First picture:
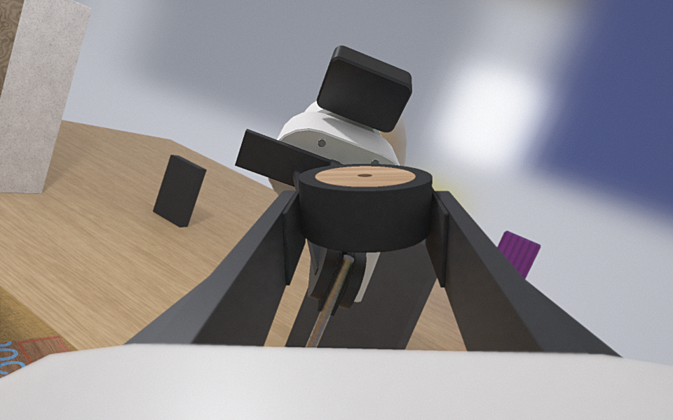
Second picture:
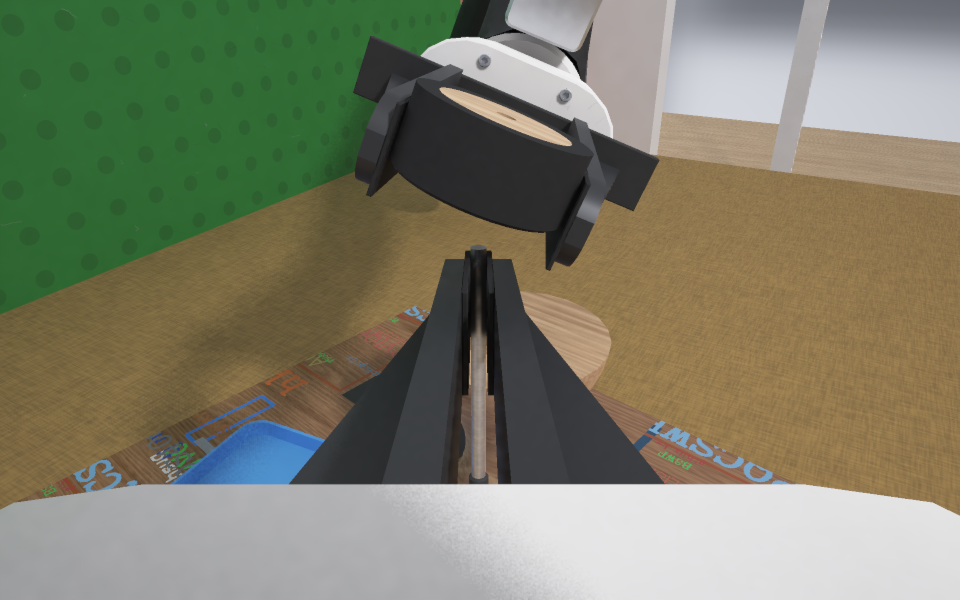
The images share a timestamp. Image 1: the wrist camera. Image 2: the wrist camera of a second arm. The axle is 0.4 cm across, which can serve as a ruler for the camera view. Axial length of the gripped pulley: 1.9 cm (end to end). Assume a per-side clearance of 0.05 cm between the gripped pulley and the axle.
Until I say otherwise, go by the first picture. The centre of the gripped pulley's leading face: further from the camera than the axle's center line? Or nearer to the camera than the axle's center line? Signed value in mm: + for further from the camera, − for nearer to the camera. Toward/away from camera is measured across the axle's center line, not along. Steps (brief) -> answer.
The first picture: leading end at (364, 230), axle at (348, 257)
The second picture: leading end at (476, 191), axle at (478, 247)
Let g be the gap along the axis, d the offset away from the first picture's camera, and s the offset to the right in the first picture
s ≈ 1.3 mm
In the first picture it looks 10.7 mm out along the axis: 0.93 g + 0.36 d = 10.7
In the second picture it looks 13.3 mm out along the axis: 0.95 g - 0.29 d + 0.06 s = 13.3
Solving: g = 12.9 mm, d = -3.5 mm
=> -3.5
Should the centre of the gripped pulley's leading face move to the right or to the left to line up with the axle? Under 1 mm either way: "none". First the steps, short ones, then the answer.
Leading end at (364, 230), axle at (348, 257)
Gap along the axis ≈ 12.8 mm
Pushed straight on, it lands at (351, 262)
Its miss has a component of 3.8 px to the right
Scale that way ≈ 2.86 px/mm
Offset = 3.8 / 2.86 = 1.3 mm
=> left
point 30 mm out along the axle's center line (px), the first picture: (381, 180)
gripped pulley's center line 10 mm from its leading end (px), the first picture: (364, 201)
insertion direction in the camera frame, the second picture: [0.00, 0.93, 0.37]
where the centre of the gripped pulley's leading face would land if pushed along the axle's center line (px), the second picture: (476, 242)
